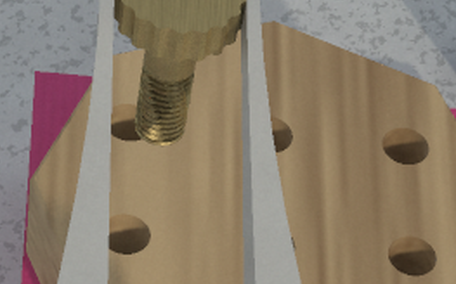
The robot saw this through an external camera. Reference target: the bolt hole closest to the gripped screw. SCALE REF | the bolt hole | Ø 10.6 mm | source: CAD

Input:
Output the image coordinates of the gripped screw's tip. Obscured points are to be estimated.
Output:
[159, 127]
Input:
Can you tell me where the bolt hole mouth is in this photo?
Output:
[125, 234]
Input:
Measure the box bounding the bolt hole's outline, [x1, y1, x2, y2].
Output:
[99, 214, 150, 254]
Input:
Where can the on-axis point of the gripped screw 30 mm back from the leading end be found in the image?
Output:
[175, 20]
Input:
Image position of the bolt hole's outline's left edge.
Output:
[99, 230]
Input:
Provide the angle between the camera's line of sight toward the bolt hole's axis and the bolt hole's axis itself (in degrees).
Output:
38°
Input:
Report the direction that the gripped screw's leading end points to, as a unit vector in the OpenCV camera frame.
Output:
[-0.19, 0.54, 0.82]
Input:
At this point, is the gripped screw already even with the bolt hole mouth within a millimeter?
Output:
no
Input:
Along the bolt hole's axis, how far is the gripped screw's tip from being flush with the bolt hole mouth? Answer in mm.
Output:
35 mm
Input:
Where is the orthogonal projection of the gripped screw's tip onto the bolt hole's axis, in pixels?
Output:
[138, 125]
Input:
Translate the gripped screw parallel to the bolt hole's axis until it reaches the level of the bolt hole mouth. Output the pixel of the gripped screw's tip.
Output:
[145, 236]
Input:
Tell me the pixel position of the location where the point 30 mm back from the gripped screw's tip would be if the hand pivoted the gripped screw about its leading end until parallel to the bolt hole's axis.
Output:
[173, 20]
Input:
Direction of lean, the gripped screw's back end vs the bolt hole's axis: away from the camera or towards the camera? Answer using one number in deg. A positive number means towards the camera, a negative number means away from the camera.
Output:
0
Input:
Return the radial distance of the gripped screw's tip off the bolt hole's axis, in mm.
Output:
4 mm
